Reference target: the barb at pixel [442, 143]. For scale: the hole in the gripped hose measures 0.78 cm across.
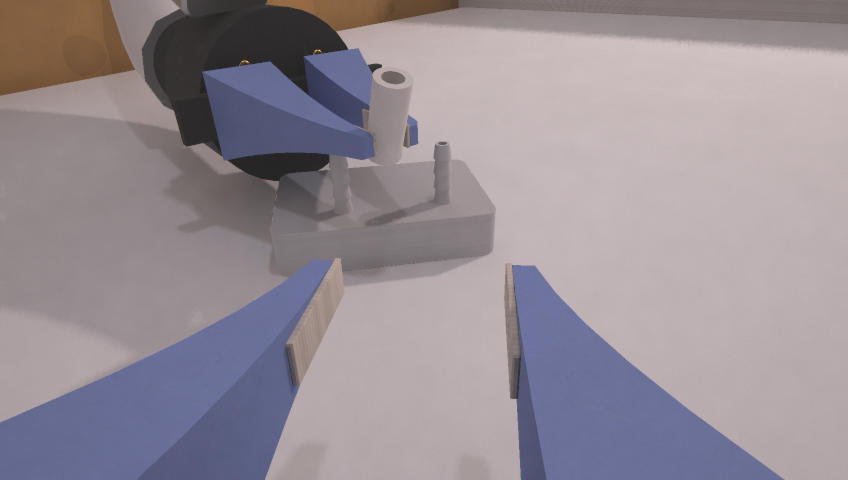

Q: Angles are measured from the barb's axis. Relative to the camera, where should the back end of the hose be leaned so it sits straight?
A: Away from the camera

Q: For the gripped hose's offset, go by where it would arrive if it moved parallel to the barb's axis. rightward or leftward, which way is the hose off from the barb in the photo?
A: leftward

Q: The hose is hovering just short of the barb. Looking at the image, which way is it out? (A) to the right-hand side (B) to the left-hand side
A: B

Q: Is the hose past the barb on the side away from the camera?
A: No

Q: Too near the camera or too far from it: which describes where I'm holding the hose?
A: Too near the camera.

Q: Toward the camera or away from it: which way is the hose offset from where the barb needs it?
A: Toward

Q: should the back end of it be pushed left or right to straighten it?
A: left

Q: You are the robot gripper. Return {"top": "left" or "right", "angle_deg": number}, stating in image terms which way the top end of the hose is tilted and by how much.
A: {"top": "right", "angle_deg": 10.0}
